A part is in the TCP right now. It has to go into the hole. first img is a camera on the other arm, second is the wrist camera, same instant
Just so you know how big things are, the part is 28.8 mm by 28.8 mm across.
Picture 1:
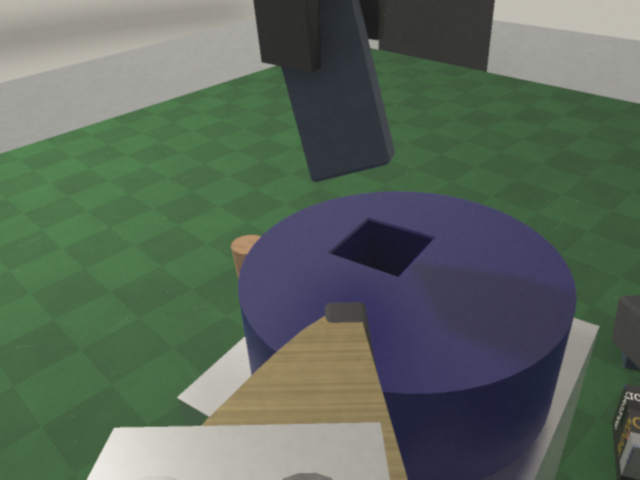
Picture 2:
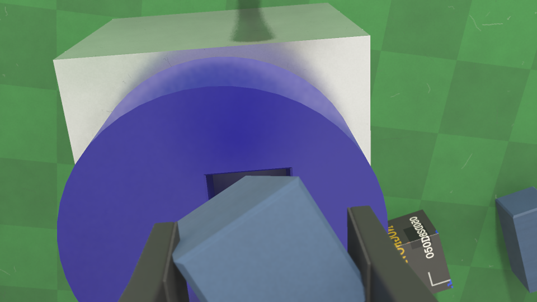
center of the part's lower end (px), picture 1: [356, 169]
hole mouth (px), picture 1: [382, 244]
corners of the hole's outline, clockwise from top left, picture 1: [330, 252], [368, 218], [433, 237], [398, 275]
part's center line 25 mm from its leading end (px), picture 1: [339, 103]
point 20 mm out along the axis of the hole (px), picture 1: [383, 202]
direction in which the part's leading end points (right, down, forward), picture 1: [0.26, 0.95, 0.19]
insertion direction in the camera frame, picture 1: [0.06, 0.83, 0.55]
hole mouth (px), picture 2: [251, 210]
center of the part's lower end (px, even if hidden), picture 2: [231, 240]
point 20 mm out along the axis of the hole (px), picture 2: [252, 237]
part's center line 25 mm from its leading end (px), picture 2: [244, 251]
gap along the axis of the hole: 35 mm
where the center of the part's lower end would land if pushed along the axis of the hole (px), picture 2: [232, 191]
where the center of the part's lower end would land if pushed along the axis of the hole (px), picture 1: [357, 246]

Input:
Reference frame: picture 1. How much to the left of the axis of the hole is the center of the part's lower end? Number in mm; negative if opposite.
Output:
+10

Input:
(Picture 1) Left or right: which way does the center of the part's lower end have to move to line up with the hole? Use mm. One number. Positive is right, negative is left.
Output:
+10

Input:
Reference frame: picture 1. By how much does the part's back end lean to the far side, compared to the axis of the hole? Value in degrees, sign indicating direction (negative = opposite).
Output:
+21

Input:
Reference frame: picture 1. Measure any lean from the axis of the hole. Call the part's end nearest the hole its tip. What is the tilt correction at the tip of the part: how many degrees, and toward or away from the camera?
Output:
21° away from the camera

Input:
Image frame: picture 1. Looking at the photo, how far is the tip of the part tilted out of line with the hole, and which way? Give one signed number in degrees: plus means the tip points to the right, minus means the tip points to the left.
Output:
14°

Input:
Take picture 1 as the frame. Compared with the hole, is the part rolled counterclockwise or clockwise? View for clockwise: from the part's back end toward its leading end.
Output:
counterclockwise

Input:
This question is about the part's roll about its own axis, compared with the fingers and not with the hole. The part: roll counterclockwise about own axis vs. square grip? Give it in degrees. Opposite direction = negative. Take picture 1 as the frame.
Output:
+29

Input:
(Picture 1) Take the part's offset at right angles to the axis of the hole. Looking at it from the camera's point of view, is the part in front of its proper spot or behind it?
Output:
front

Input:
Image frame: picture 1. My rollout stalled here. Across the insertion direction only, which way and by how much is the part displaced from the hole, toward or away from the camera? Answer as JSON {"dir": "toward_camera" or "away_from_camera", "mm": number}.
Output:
{"dir": "toward_camera", "mm": 1}
